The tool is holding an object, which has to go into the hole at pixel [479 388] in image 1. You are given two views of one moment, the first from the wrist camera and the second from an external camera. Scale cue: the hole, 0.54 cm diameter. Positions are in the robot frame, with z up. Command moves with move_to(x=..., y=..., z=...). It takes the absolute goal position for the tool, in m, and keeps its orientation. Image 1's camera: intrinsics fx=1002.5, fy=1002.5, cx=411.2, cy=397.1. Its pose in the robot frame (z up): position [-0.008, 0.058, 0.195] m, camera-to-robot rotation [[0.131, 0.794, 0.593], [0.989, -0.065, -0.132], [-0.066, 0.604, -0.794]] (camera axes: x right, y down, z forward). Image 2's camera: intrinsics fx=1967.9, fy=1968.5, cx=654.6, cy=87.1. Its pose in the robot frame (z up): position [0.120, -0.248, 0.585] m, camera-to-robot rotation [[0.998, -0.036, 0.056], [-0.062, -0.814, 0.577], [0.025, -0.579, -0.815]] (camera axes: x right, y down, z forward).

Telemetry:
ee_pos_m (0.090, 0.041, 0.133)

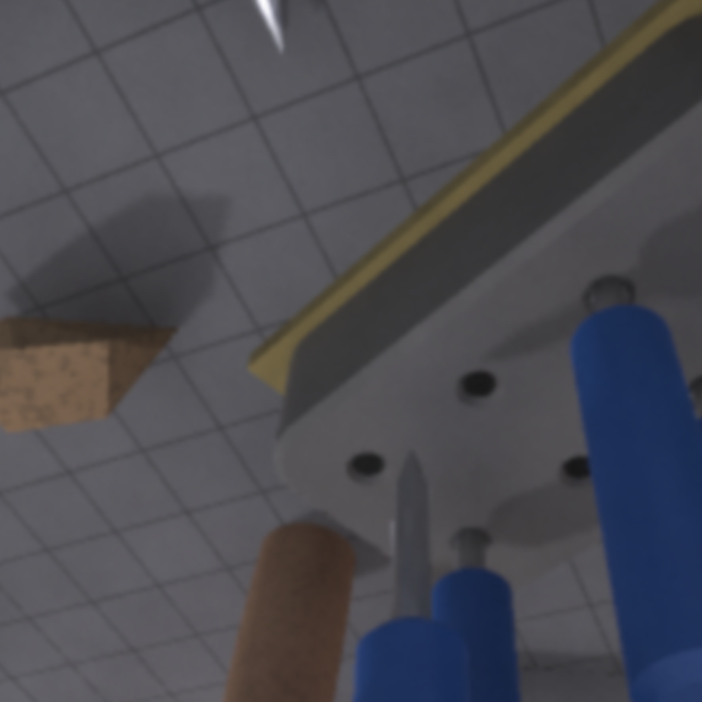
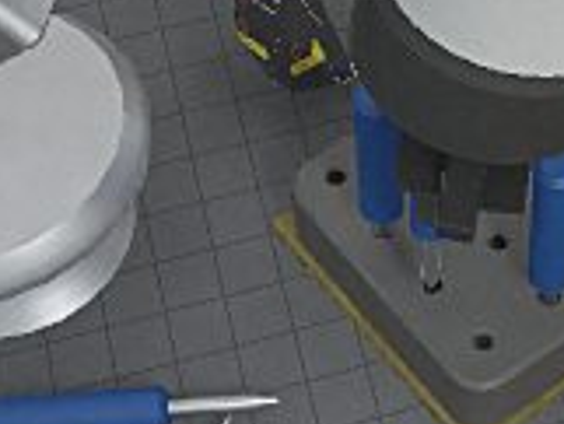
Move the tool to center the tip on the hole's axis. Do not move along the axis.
move_to(x=0.090, y=0.051, z=0.133)
